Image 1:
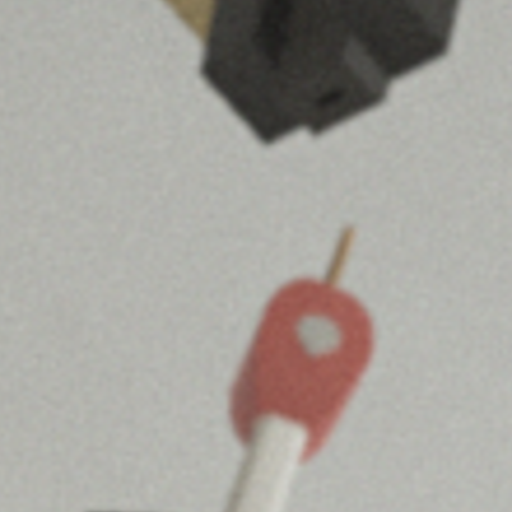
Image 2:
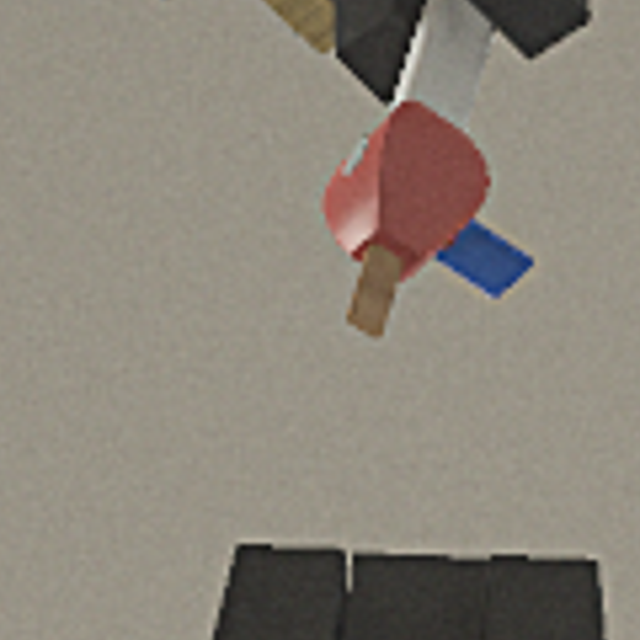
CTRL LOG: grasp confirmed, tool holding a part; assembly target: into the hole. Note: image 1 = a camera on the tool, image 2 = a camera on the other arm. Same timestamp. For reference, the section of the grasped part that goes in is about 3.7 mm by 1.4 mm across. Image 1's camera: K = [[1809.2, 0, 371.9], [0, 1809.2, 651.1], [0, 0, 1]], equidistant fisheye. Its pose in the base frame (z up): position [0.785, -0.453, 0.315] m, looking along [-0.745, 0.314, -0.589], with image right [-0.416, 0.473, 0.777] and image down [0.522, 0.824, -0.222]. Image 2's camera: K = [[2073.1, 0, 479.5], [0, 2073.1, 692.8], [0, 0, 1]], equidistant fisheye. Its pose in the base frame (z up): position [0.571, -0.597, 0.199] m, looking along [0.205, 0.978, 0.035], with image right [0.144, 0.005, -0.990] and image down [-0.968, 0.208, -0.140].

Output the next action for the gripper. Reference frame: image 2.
Swing the part's back end 7 deg to the left and 2 deg away from the viewer, pivoting on its tip. Roll it 35 deg clockwise, as seen from its back end. Shift the part 6.5 mm to the right. Then guide it straight in.
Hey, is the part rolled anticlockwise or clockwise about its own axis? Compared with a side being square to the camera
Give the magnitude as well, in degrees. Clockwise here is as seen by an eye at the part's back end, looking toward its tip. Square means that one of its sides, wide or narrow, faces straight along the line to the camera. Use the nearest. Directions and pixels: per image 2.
Hard to tell from this view: somewhere between 2 deg clockwise and 38 deg anticlockwise. A closer look or another angle would help.
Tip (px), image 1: [346, 237]
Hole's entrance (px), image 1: [329, 98]
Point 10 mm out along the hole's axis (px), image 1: [318, 152]
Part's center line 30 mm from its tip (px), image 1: [266, 466]
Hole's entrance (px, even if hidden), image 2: [420, 585]
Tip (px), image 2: [364, 326]
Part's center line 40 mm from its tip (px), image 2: [450, 49]
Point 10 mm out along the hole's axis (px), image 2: [428, 488]
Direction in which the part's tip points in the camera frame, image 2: [-0.17, 0.80, -0.57]
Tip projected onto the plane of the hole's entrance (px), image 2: [335, 580]
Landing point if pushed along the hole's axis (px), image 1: [376, 73]
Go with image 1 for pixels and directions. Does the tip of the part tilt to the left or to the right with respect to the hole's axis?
Right
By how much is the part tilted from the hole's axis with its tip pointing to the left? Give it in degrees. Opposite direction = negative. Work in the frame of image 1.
-7
